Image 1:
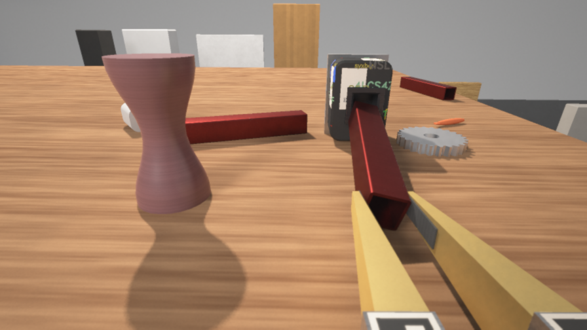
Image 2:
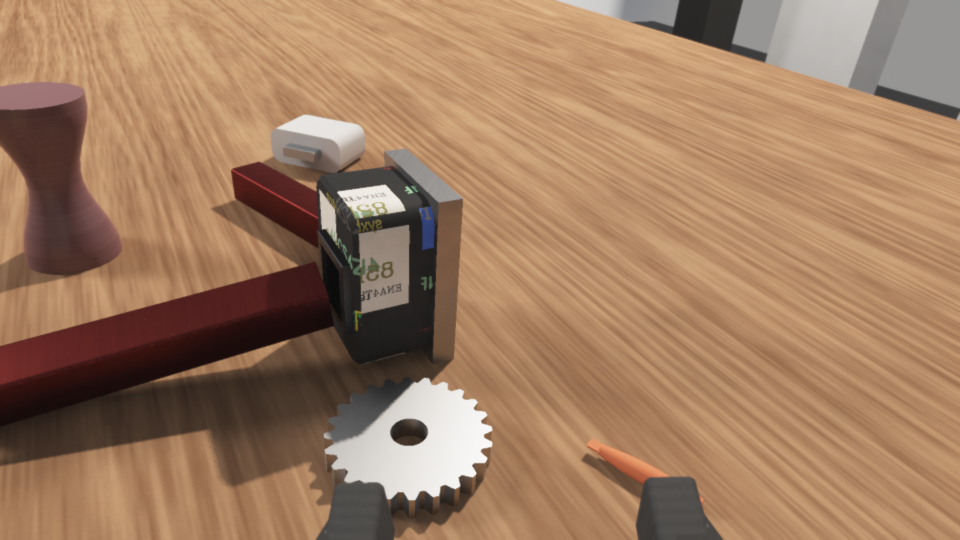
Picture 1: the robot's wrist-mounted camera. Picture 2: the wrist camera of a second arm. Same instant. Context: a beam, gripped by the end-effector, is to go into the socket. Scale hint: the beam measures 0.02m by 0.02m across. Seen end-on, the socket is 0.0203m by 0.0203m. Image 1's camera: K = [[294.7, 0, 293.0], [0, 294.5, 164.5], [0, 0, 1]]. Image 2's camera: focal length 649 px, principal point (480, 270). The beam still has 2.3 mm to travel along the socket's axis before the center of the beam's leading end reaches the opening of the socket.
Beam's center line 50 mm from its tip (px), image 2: (194, 331)
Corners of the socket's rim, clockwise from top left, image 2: (321, 247), (337, 272), (340, 316), (324, 290)
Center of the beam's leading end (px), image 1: (362, 114)
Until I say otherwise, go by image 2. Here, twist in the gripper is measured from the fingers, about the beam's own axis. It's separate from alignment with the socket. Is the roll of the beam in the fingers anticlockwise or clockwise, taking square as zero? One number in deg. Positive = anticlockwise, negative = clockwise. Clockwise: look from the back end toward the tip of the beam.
-11.3
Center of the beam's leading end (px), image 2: (324, 293)
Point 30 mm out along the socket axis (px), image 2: (252, 298)
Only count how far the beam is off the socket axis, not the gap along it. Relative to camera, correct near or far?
Near
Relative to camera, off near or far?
Far
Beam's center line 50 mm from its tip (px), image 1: (368, 141)
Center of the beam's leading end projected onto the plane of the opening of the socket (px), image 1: (362, 113)
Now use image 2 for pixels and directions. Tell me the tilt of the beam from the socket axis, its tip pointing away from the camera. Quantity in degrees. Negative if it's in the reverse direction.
-8.0
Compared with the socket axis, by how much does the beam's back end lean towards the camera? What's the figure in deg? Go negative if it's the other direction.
-8.0
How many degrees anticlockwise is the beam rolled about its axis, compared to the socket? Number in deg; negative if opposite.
-12.0
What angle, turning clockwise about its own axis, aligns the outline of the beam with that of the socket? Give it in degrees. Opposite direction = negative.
-12.0
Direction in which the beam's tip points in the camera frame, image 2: [0.91, -0.27, 0.30]
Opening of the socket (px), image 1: (365, 106)
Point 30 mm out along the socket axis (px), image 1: (372, 115)
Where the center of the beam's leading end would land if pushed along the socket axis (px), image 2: (330, 292)
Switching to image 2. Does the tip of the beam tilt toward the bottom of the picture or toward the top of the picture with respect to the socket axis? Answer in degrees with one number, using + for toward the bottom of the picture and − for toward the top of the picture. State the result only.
-4.1
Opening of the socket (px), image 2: (330, 282)
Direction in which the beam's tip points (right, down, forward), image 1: [0.12, -0.52, 0.85]
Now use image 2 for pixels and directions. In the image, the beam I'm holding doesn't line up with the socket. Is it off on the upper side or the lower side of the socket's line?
lower
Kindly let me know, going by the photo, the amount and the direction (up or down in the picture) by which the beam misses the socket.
Down, 4.1 mm
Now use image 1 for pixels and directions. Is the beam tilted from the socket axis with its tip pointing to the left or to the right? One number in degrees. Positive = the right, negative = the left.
4.5
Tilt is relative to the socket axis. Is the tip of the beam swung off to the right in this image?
Yes.
